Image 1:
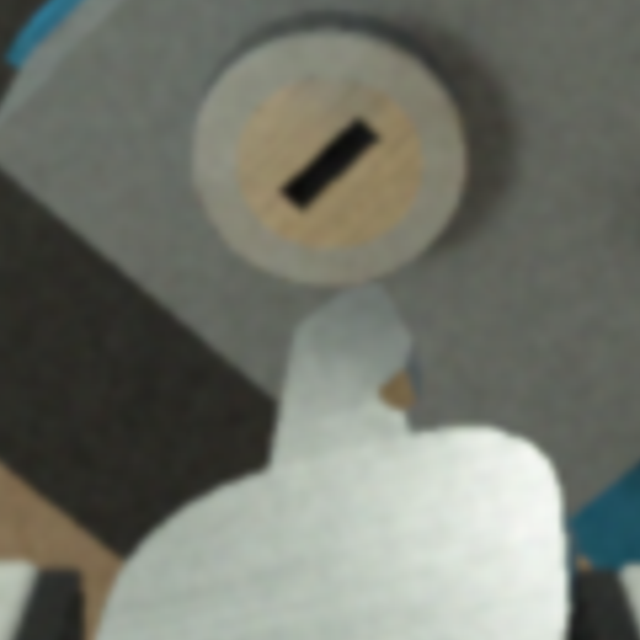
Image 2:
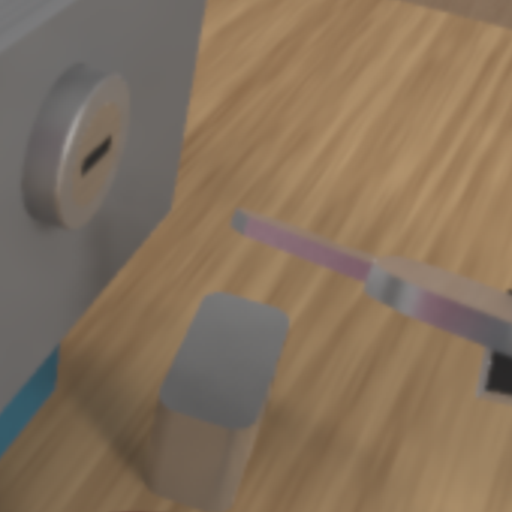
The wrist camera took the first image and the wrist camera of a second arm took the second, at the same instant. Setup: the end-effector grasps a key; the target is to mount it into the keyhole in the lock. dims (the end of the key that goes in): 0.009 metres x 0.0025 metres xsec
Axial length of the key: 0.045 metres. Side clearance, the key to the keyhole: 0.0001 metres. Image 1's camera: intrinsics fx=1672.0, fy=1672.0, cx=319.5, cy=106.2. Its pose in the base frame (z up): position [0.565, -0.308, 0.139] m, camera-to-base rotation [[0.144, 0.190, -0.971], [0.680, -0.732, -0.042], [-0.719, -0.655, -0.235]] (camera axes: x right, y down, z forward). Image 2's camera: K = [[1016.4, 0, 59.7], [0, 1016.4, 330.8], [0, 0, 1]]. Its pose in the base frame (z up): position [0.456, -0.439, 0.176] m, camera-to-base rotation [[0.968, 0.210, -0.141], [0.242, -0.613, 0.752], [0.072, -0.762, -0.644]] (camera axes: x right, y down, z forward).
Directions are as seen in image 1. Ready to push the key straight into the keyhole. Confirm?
No. Tilt the key's rear end 3° to the right and 3° nearer to the camera, pivoting on its tip. Twist it 26° anticlockwise, as seen from its rear end. Move the key 3.0 mm to the left and 1.3 mm nearer to the camera. Then push it straight in.
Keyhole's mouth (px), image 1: (329, 164)
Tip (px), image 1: (367, 301)
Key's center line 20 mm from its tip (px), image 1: (347, 480)
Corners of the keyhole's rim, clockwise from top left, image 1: (277, 191), (357, 114), (382, 137), (301, 213)
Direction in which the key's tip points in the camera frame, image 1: [0.08, -0.41, 0.91]
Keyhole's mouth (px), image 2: (96, 154)
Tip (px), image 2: (235, 216)
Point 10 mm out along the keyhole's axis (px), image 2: (162, 176)
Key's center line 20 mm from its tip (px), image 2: (377, 271)
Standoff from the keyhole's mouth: 20.9 mm
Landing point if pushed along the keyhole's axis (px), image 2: (97, 170)
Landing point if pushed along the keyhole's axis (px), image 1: (366, 180)
